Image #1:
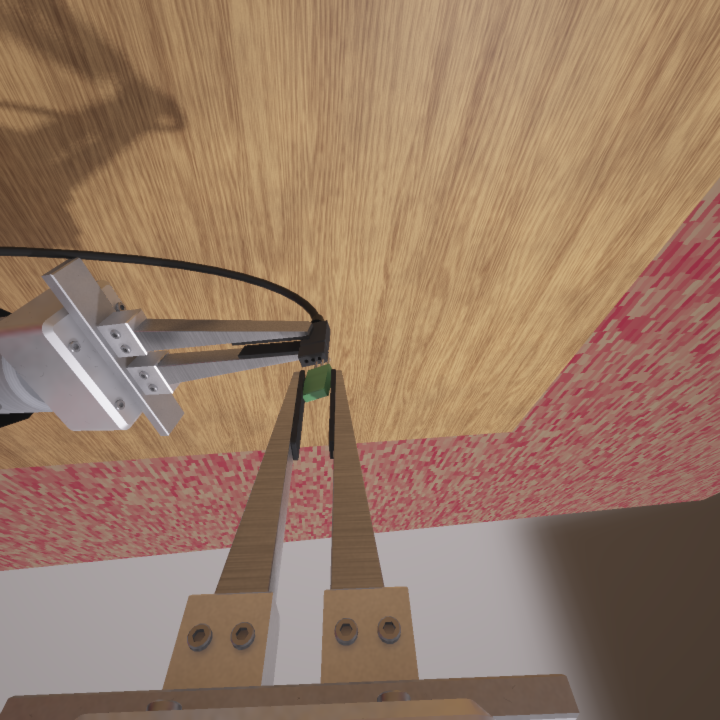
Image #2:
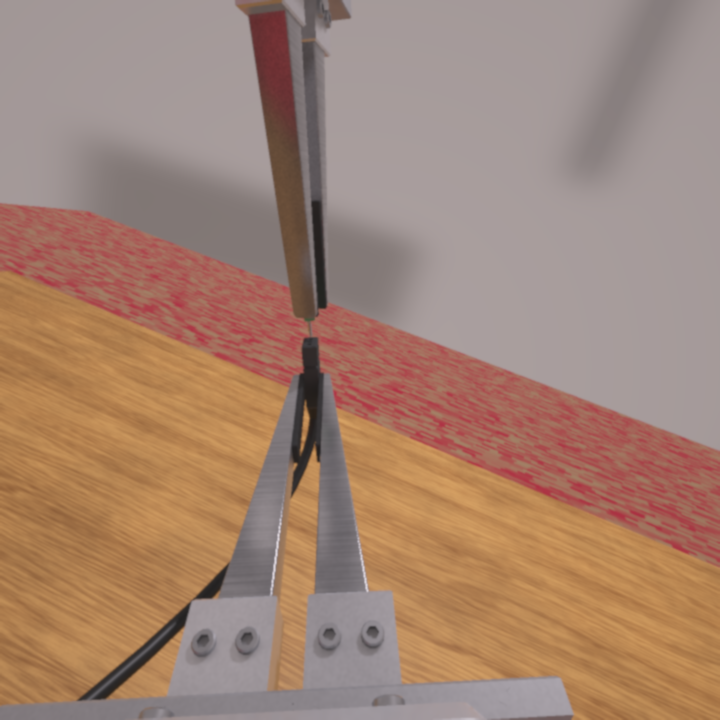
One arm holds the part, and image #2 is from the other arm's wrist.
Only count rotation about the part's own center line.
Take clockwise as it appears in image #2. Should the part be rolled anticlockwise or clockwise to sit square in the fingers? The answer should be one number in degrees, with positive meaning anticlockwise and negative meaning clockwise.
-23
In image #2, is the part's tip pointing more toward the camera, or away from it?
Away
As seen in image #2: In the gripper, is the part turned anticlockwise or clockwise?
Anticlockwise
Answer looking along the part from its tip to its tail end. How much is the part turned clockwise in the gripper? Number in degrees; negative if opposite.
23
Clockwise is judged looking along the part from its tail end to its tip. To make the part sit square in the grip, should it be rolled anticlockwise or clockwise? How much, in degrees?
Clockwise, 23°
